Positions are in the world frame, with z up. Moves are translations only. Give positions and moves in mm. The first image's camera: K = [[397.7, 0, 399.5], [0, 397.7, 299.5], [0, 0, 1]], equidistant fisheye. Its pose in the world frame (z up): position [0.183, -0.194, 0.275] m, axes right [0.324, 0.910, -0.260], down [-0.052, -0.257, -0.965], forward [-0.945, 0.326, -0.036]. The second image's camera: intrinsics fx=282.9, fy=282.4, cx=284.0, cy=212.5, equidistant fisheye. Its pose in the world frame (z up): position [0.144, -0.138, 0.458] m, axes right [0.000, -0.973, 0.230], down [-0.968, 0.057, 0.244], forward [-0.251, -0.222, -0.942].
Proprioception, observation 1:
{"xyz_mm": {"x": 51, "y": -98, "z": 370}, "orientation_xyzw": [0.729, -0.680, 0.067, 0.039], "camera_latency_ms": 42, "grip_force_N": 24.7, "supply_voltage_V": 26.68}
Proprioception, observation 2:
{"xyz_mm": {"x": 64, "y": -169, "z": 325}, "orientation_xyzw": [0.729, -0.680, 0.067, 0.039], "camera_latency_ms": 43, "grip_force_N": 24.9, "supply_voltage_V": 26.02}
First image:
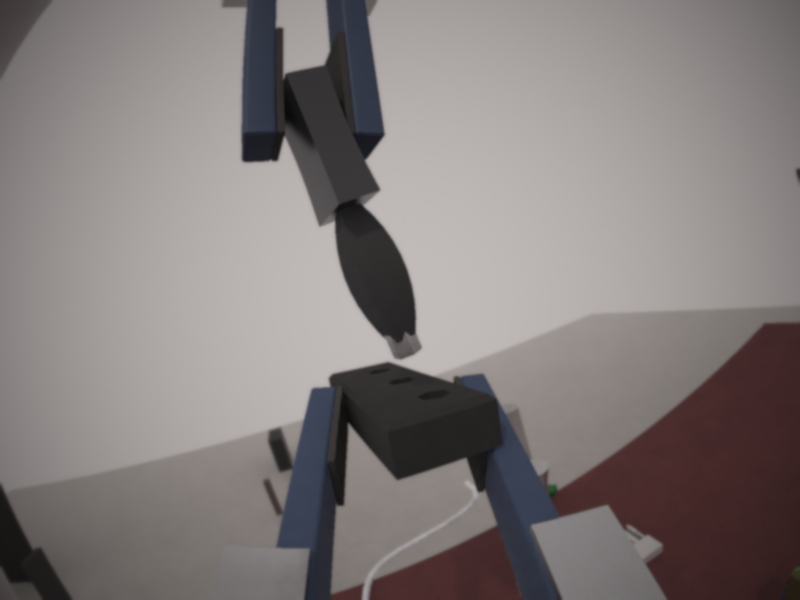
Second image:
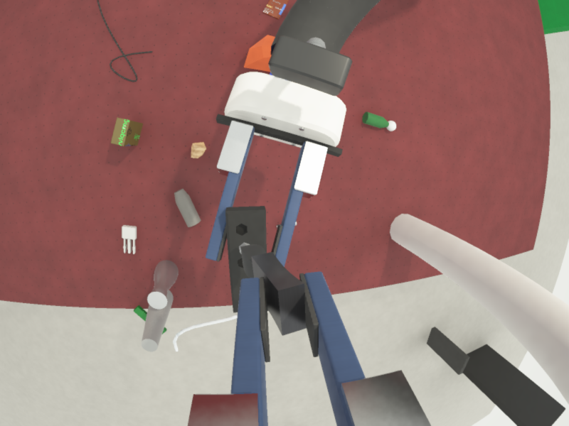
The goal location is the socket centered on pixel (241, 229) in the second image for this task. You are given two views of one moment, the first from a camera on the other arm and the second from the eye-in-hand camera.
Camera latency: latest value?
43 ms
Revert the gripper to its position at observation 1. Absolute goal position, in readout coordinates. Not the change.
{"x": 51, "y": -98, "z": 370}
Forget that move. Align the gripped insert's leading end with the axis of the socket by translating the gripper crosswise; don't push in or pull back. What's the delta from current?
{"x": 11, "y": 2, "z": 0}
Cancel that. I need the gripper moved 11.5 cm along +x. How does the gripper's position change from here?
{"x": 115, "y": 0, "z": 0}
